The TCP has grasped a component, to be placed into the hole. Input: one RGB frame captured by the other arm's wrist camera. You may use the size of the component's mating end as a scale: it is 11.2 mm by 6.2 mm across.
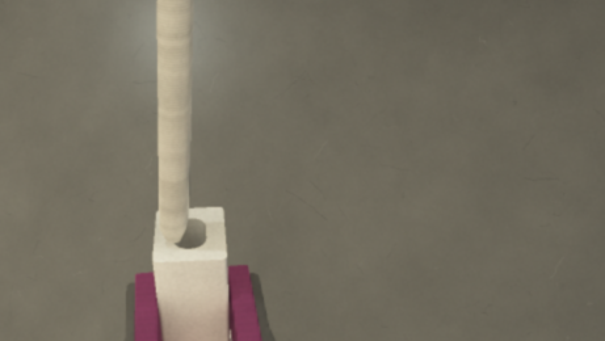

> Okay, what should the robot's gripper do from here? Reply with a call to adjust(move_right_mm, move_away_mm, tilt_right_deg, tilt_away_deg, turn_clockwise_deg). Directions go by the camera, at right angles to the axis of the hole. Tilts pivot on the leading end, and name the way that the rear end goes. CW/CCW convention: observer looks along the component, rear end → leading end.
adjust(3.7, 0.5, -5, 3, -7)
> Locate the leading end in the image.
[174, 234]
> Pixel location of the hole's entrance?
[189, 233]
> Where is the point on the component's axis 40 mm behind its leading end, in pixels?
[175, 74]
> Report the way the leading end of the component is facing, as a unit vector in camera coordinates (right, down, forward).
[0.01, 0.80, 0.60]
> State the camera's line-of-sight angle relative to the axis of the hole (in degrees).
55.2°
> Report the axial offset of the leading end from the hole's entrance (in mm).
0 mm
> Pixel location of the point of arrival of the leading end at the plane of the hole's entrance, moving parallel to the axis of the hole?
[174, 235]
